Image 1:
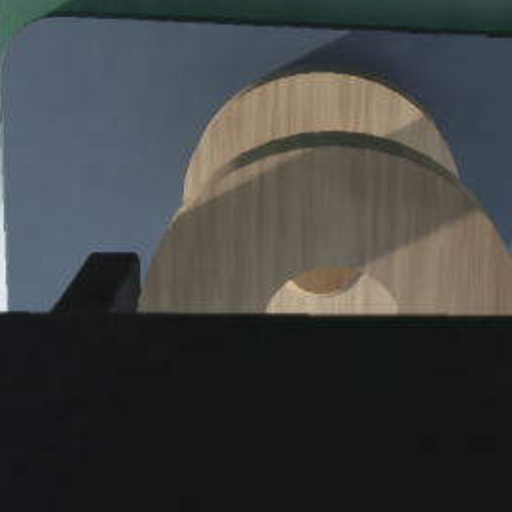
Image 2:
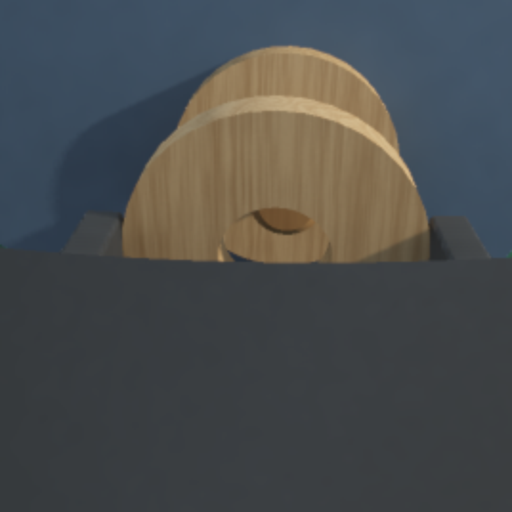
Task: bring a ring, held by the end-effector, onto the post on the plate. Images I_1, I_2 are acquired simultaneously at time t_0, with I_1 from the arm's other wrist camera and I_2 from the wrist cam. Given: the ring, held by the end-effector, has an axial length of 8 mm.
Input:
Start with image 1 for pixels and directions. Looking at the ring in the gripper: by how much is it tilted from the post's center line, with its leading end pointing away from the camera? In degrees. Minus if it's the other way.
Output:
2
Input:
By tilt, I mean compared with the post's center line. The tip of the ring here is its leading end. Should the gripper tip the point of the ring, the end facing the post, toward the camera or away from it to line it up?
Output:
Toward the camera
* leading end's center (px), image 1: (331, 305)
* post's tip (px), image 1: (320, 261)
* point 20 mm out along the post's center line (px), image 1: (316, 325)
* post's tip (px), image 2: (287, 204)
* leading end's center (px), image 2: (276, 234)
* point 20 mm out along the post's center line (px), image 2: (288, 251)
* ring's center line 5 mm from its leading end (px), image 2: (275, 248)
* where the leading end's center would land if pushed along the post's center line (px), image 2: (276, 203)
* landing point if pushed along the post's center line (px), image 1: (332, 262)
